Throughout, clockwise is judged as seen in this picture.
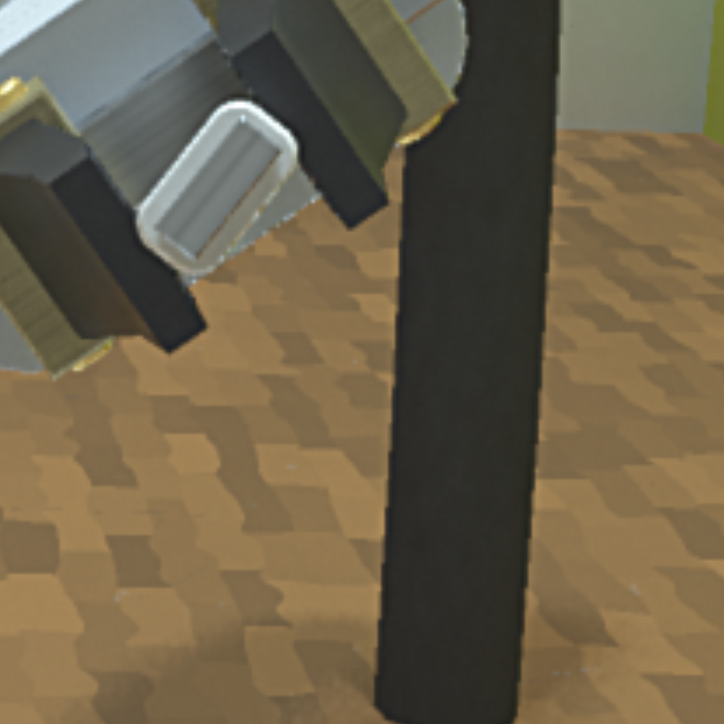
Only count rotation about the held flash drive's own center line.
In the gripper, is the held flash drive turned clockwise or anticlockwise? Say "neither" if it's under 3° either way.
Anticlockwise
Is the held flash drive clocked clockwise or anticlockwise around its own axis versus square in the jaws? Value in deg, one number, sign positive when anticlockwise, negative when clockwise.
17
